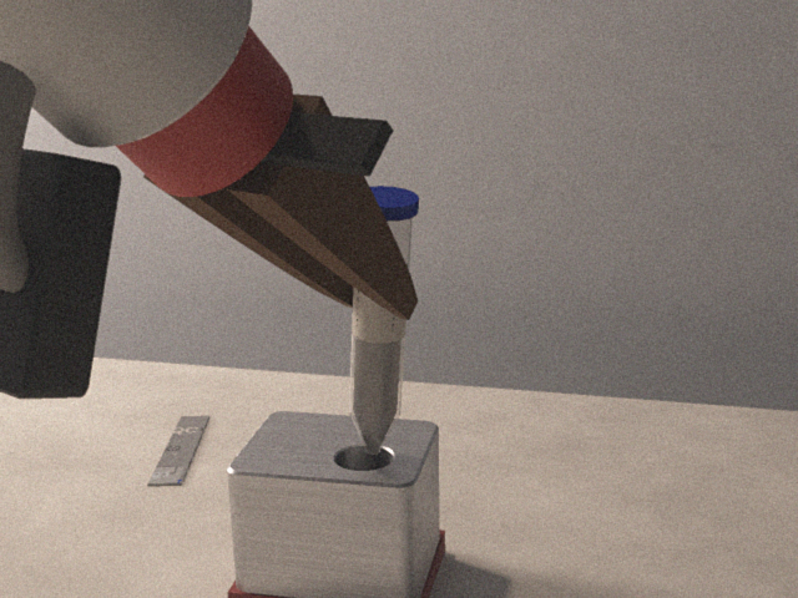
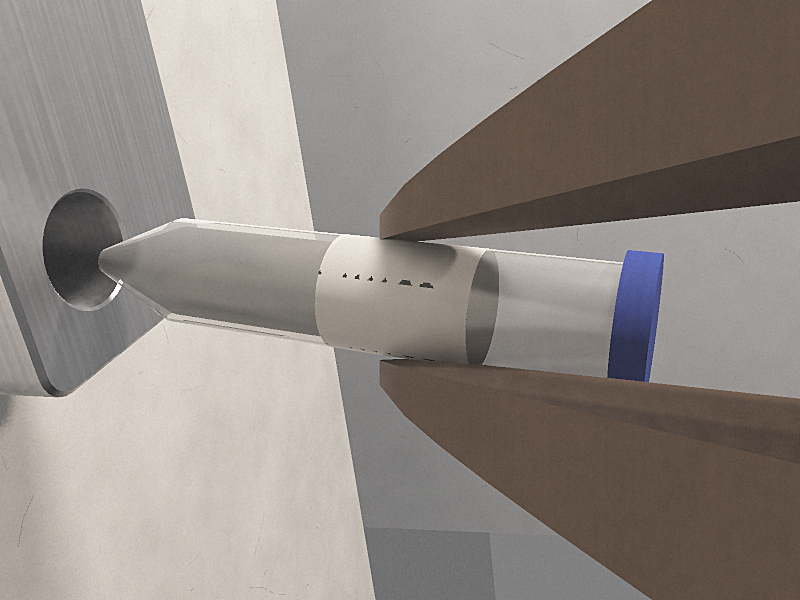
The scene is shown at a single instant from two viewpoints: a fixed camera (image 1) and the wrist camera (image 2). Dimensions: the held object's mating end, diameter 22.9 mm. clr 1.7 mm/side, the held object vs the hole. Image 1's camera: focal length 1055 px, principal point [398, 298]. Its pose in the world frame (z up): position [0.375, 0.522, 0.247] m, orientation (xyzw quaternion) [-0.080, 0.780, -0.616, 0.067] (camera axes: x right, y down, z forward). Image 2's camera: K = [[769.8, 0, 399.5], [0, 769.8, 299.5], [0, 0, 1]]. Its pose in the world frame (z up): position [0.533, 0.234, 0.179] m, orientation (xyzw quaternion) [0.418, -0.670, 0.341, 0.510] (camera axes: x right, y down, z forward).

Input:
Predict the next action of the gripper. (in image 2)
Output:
Tilt the held object's back end 7° toward the top of the picture and 3° away from the viewer, pivoting on its tip. Move the held object 2.5 mm toward the top of the picture and 3.6 mm toward the viewer. Then slide it straight in.
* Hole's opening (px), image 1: [364, 457]
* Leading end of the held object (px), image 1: [373, 451]
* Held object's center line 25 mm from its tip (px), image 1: [375, 402]
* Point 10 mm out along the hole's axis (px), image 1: [363, 436]
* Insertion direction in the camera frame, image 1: [0.02, 0.95, 0.30]
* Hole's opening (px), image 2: [88, 250]
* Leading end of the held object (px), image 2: [107, 260]
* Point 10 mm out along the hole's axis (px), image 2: [125, 249]
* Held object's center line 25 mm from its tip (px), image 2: [198, 272]
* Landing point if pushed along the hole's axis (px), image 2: [99, 260]
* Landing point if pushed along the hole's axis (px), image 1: [373, 455]
